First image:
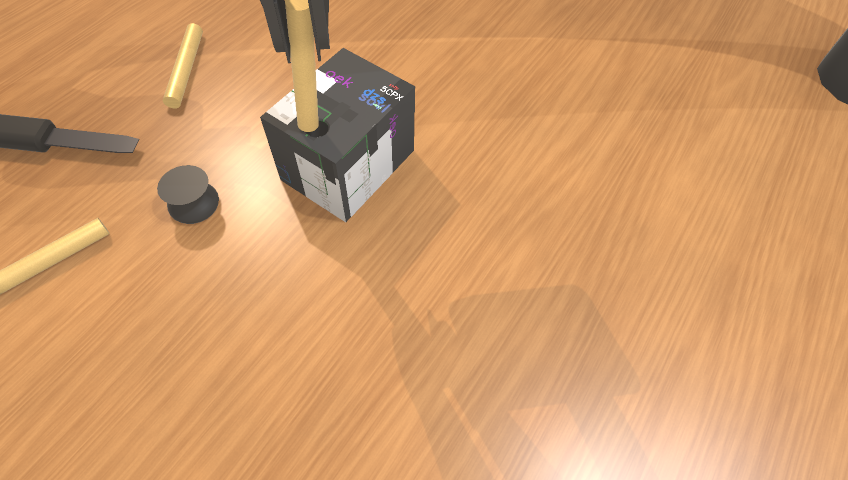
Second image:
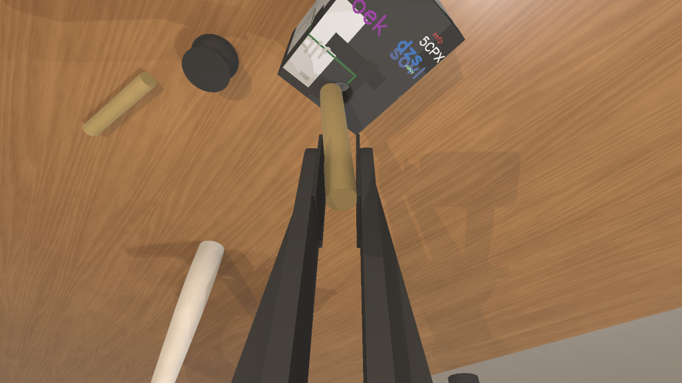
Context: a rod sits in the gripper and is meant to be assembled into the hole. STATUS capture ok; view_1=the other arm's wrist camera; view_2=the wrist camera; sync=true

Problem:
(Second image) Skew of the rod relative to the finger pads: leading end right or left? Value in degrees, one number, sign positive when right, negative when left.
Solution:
-5

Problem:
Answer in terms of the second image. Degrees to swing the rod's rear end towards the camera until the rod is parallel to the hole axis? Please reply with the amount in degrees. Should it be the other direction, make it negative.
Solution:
-1

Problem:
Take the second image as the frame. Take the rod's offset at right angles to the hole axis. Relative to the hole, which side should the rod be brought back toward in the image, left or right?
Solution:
Right

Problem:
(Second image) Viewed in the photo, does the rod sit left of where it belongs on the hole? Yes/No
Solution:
Yes

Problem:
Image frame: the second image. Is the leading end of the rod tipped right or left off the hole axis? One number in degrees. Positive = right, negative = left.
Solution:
-5

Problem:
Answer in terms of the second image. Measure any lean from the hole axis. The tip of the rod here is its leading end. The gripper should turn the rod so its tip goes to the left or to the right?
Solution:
So the tip goes to the right.

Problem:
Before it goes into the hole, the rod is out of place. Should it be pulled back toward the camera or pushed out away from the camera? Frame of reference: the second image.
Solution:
Pushed out
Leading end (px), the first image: x=308, y=124
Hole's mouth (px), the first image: x=317, y=127
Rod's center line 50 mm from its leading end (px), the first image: x=301, y=35
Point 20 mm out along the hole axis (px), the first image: x=310, y=96
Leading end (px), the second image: x=330, y=93
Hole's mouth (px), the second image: x=339, y=93
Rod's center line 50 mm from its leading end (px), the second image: x=338, y=166
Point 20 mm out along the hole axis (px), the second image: x=338, y=118
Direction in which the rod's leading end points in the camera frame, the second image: [-0.06, -0.70, 0.71]
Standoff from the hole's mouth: 2 mm
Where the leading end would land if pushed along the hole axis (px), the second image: x=331, y=91
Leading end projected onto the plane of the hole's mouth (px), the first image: x=308, y=126

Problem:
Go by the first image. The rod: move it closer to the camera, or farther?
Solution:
Closer

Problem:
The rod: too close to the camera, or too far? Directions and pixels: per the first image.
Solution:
Too far
